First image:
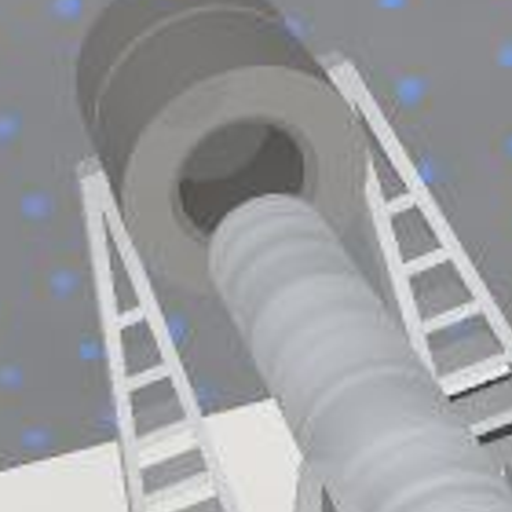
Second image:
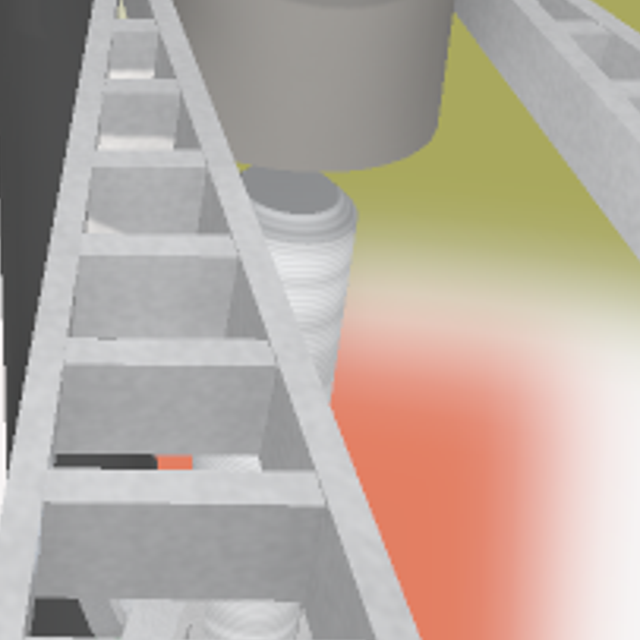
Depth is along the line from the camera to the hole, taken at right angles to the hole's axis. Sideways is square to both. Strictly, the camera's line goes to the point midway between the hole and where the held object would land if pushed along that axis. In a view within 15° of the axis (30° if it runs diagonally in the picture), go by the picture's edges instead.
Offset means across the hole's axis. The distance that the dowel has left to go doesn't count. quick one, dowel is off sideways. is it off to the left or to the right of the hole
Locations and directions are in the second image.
to the right

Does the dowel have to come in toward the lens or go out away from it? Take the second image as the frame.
out

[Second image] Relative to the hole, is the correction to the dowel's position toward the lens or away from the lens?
Away from the lens
